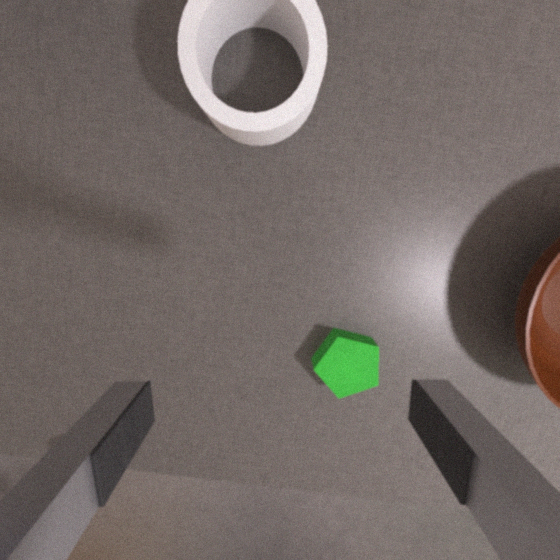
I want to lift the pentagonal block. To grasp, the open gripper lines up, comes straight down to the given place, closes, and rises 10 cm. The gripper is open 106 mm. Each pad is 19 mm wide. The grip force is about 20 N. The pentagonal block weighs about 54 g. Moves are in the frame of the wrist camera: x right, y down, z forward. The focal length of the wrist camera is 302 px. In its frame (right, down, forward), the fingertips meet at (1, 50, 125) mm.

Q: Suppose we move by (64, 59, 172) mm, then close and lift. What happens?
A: A finger catches its edge, and pushes it aside.

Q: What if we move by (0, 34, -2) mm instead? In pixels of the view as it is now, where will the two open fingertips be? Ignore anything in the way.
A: (150, 488) and (411, 486)

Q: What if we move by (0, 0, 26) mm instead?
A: (174, 379) and (387, 378)

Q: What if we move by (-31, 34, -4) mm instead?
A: (72, 490) and (337, 488)

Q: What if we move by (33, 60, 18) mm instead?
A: (239, 511) and (462, 510)
